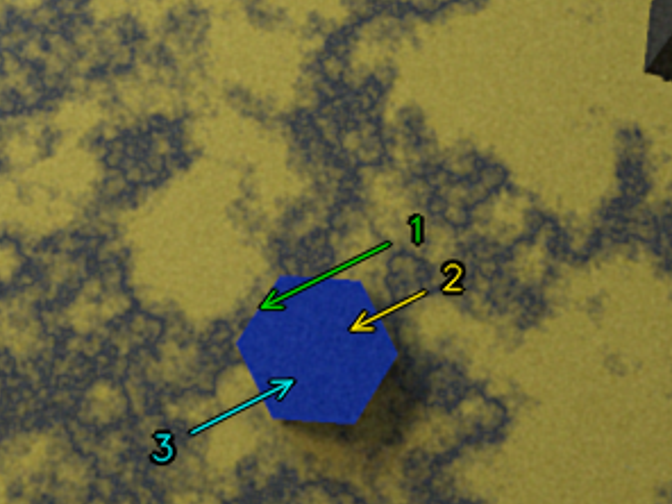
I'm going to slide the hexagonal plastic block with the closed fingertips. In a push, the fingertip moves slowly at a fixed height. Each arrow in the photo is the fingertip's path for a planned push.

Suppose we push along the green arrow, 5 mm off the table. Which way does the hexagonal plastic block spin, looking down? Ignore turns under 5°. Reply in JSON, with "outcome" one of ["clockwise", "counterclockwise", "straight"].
{"outcome": "counterclockwise"}
